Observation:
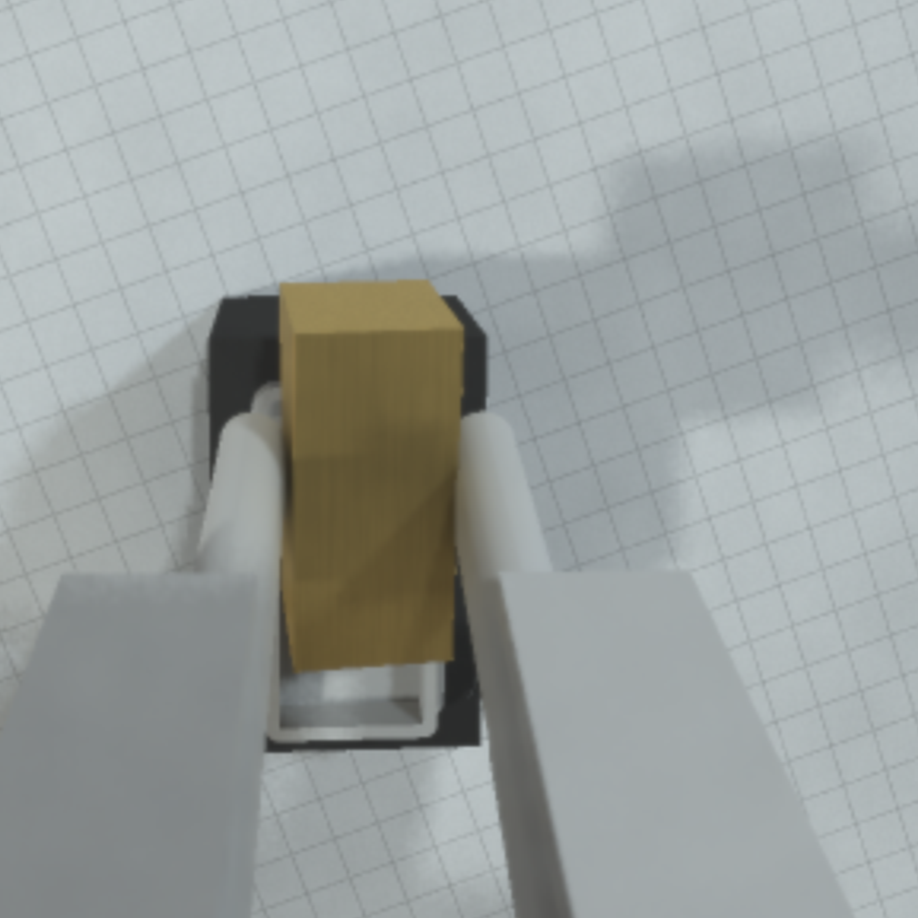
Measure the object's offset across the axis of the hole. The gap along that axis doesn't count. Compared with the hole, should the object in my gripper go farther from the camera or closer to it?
It should go farther from the camera.
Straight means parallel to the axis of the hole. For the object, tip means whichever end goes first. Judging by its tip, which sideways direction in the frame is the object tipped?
Left
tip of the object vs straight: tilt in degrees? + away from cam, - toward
-7°
